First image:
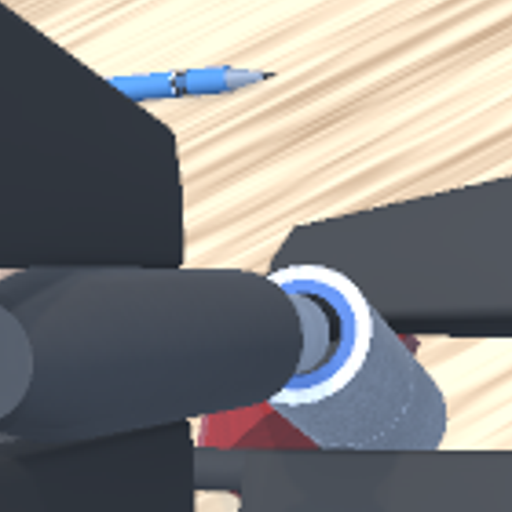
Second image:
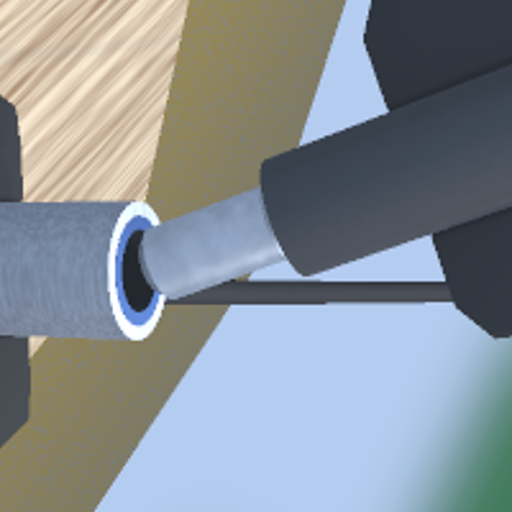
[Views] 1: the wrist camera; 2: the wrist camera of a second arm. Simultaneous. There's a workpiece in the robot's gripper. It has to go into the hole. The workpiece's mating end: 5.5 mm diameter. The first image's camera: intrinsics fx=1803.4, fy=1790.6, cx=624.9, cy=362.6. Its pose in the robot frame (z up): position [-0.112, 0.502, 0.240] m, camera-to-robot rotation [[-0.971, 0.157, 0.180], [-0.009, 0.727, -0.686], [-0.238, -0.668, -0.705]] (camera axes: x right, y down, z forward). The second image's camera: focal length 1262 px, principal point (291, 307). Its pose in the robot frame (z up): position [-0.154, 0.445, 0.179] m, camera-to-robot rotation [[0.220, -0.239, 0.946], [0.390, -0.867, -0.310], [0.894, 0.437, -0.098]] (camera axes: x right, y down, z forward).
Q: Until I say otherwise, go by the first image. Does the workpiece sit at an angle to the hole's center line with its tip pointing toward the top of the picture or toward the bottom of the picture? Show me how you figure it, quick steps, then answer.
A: Tip at (295, 333)
30 mm back along its center line: (102, 350)
If it were straight, that would be at (124, 164)
The difference has a component of 174.6 px toward the bottom of the picture
At about 17.84 px/mm, that's 174.6 / 17.84 = 9.8 mm
Its tail end leans asin(9.8 / 30) = 19° that way, so its tip points toward the top of the picture
Final answer: Up
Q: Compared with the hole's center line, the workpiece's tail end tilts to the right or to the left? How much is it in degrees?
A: Left, 2°
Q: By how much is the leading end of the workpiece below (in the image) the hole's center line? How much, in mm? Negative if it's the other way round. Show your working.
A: Tip at (295, 333), hole at (299, 334)
Gap along the axis ≈ 1.0 mm
Pushed straight in, it lands at (299, 338)
Its miss has a component of 3.8 px toward the bottom of the picture
Scale that way ≈ 13.69 px/mm
Offset = 3.8 / 13.69 = 0.3 mm
Final answer: 0.3
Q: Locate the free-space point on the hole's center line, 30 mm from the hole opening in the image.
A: (132, 167)
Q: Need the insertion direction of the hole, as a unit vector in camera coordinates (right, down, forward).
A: [0.13, 0.28, 0.95]
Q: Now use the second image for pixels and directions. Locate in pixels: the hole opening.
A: (139, 270)
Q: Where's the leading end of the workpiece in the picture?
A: (152, 267)
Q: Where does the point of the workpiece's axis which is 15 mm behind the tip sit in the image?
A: (340, 198)
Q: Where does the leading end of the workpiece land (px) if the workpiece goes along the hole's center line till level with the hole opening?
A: (139, 267)
